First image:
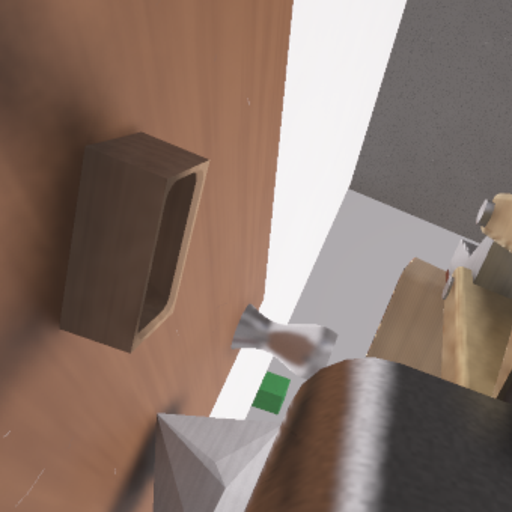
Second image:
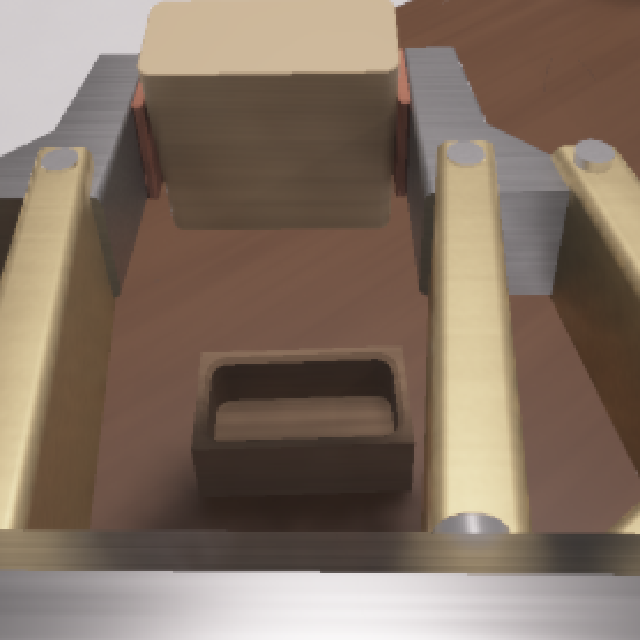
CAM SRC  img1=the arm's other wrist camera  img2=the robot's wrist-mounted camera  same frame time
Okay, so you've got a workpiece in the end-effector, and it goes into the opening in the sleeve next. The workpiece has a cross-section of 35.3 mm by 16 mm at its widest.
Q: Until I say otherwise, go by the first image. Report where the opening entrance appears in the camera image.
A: (170, 255)
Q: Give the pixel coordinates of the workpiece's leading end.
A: (382, 325)
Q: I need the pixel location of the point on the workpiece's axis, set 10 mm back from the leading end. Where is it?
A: (419, 343)
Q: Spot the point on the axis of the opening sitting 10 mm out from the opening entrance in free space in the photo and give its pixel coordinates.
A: (213, 271)
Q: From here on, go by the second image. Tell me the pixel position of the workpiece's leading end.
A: (282, 191)
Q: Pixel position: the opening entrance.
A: (302, 395)
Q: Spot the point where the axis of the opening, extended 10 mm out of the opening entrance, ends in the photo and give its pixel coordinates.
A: (300, 362)
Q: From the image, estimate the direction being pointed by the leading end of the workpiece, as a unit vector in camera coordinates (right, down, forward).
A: [0.04, 0.71, 0.70]
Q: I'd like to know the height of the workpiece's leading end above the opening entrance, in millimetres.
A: 50.8
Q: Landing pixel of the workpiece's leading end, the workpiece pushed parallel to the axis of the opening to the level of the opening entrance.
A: (295, 386)
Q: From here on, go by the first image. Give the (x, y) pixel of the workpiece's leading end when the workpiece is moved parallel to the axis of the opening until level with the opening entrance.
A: (175, 247)
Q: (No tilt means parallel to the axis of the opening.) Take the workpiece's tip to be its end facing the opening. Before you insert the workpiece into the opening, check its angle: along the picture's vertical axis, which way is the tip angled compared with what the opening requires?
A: Up
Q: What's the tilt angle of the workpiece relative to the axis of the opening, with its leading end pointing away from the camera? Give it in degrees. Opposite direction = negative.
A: 10
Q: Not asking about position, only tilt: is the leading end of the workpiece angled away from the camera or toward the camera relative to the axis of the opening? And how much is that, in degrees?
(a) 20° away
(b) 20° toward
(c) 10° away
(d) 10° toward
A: c
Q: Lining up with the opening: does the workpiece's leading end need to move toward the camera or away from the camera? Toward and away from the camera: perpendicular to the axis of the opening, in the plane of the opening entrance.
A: Toward
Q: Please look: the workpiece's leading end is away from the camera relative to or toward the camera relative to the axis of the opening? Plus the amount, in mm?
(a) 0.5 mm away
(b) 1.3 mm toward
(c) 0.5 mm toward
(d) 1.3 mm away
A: d
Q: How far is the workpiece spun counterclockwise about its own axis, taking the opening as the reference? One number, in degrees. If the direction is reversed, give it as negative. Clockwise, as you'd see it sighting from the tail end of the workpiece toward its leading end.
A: -2
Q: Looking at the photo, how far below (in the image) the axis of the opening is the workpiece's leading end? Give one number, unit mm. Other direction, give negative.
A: -2.2
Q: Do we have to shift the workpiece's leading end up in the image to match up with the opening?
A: No
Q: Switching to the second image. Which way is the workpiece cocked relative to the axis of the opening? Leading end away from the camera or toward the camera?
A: Away
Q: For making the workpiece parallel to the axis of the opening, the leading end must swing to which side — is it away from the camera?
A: No
